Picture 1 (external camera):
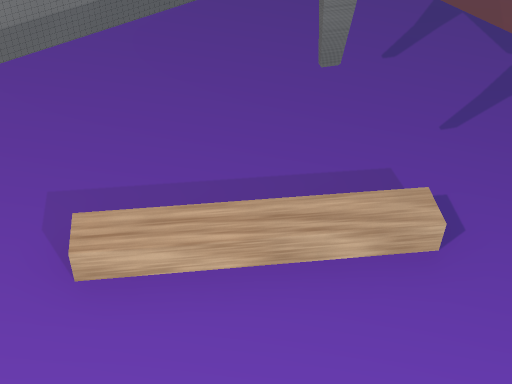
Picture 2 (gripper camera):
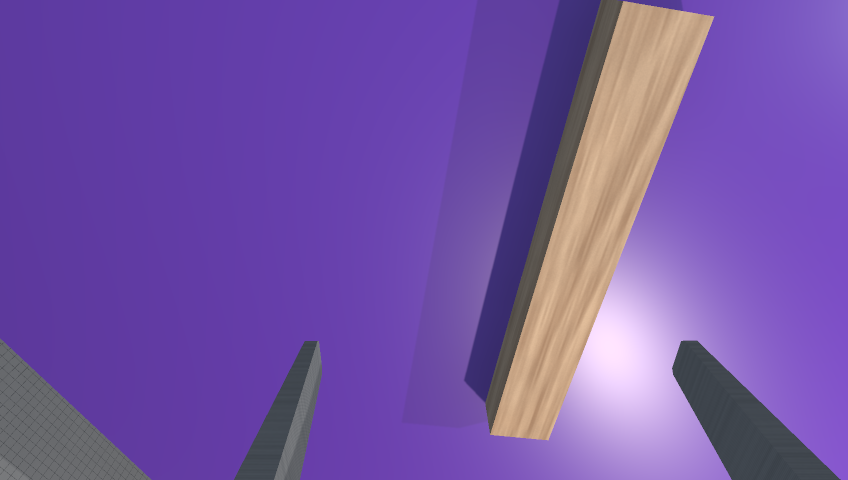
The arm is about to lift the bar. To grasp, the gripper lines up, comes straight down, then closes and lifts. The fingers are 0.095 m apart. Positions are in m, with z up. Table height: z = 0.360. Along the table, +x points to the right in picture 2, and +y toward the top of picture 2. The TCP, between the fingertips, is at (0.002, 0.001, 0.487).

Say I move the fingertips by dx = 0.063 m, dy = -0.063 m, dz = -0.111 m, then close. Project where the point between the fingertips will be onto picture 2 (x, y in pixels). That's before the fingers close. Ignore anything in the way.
(580, 302)

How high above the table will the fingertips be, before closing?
0.017 m

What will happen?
It's held firmly, and lifts cleanly.

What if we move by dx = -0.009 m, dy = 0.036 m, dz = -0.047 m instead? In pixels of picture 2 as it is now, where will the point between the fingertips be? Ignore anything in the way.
(457, 166)

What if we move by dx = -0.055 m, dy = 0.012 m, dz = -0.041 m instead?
(316, 242)

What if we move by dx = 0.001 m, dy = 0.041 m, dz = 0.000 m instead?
(515, 216)

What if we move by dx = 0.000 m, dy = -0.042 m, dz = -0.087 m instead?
(465, 295)

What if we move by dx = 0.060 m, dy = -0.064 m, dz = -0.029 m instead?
(633, 429)

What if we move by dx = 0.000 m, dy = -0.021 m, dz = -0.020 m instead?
(485, 361)

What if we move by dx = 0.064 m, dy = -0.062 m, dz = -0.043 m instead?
(630, 397)

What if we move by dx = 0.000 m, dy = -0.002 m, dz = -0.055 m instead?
(477, 256)
